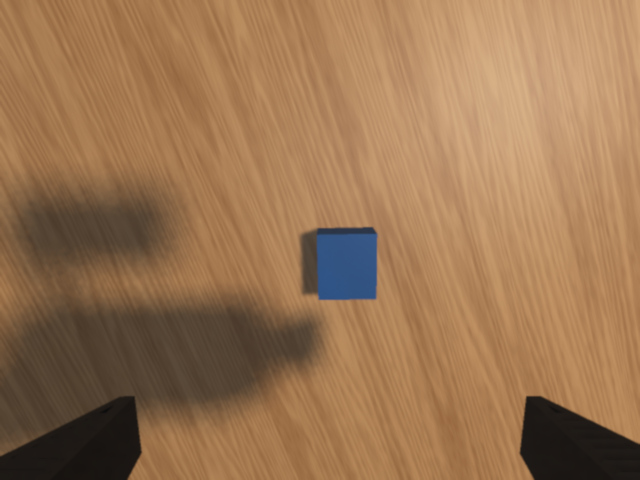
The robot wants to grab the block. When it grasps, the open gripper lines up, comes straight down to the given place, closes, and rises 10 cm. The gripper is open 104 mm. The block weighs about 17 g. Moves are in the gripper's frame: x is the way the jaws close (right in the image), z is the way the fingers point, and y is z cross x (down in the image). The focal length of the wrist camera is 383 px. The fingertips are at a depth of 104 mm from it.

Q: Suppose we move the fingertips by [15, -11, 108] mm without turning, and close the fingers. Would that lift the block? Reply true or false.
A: true

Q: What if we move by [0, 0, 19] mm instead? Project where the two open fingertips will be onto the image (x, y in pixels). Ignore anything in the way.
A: [166, 384] and [492, 384]

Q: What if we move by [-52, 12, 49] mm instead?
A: [72, 366] and [327, 366]

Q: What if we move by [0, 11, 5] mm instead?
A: [151, 446] and [509, 446]

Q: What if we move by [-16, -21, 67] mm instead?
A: [170, 277] and [411, 276]

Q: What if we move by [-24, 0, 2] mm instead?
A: [58, 419] and [431, 419]

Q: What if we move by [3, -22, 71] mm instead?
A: [217, 271] and [453, 269]

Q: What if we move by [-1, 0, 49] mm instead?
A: [195, 341] and [459, 340]

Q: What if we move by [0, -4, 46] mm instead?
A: [194, 334] and [463, 333]
